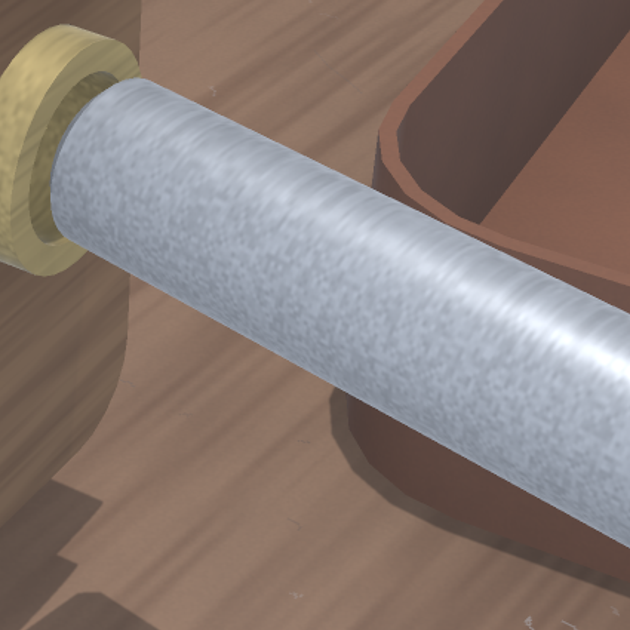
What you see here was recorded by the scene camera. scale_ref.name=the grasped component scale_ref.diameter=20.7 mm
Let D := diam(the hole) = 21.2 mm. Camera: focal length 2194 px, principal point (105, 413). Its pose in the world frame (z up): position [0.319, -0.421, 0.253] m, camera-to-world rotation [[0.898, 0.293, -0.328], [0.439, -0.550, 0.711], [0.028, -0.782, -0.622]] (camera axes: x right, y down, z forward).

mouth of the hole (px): (79, 159)
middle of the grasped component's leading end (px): (98, 155)
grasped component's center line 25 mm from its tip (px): (265, 241)
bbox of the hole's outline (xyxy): [29, 71, 126, 245]
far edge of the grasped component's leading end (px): (135, 169)
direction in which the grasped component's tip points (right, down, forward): [-0.74, -0.44, 0.51]
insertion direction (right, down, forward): [-0.85, -0.35, 0.40]
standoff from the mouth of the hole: 2 mm
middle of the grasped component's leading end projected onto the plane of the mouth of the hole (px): (87, 150)

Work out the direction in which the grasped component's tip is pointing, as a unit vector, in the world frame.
[-0.96, 0.28, 0.01]

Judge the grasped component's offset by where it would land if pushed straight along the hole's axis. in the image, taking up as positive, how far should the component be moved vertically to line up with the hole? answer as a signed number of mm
-1 mm

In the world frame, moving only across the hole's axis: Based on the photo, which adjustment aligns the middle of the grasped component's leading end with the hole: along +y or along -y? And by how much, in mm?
-y, 2 mm

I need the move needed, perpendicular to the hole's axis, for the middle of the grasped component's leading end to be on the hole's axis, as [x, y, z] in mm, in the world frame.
[-0.2, -1.7, -0.3]

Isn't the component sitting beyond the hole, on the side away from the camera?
Yes

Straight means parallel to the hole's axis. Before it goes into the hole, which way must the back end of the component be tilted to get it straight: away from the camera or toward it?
The back end must be tilted 8° away from the camera.

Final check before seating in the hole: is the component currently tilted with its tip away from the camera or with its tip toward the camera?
It is tilted with its tip 8° away from the camera.
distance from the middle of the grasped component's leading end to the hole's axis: 2 mm
